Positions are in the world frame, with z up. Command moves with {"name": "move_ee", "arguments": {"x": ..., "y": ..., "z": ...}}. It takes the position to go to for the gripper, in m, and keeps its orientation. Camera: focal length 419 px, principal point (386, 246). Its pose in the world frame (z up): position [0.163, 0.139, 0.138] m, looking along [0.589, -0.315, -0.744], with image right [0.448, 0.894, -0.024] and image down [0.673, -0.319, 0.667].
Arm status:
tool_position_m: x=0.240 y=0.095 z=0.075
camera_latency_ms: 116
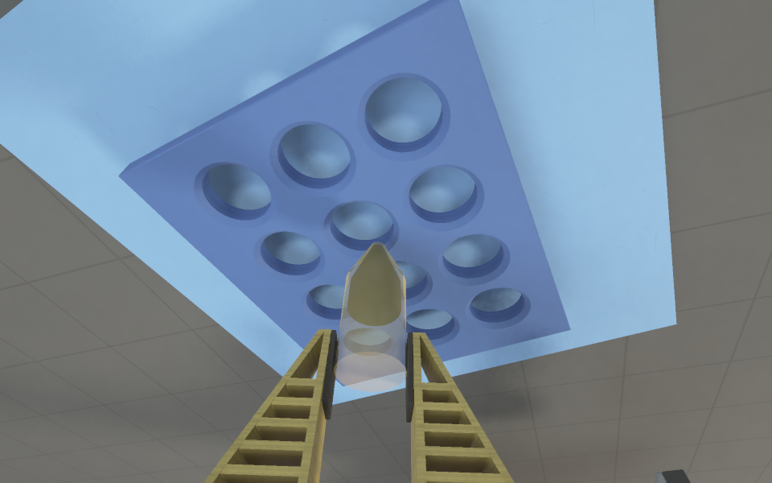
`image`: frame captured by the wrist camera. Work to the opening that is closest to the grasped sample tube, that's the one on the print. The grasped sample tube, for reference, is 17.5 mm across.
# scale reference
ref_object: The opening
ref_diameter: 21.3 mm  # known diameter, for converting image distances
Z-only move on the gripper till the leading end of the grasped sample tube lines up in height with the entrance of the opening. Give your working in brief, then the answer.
Now at x=0.240 y=0.095 z=0.075
Move by x=0.000 y=0.000 z=-0.006
x: 0.240 + 0.000 = 0.240
y: 0.095 + 0.000 = 0.095
z: 0.075 - 0.006 = 0.069
Final answer: {"name": "move_ee", "arguments": {"x": 0.240, "y": 0.095, "z": 0.069}}
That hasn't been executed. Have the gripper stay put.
{"name": "move_ee", "arguments": {"x": 0.240, "y": 0.095, "z": 0.075}}
